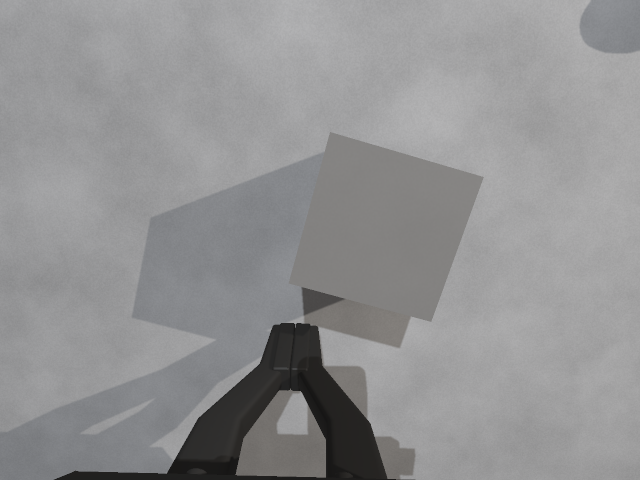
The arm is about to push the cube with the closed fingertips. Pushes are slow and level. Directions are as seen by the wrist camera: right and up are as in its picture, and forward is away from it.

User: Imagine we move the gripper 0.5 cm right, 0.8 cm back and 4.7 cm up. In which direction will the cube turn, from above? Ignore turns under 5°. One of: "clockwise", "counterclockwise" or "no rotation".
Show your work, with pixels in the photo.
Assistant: The push goes from (295, 333) to (306, 231).
In the photo, it goes mostly up.
The center of mass is at (370, 222). Projected to the push's height, it's at (366, 219).
The push's line passes left of the center of mass.
Pushing up, left of the center of mass, turns it clockwise.
Answer: clockwise
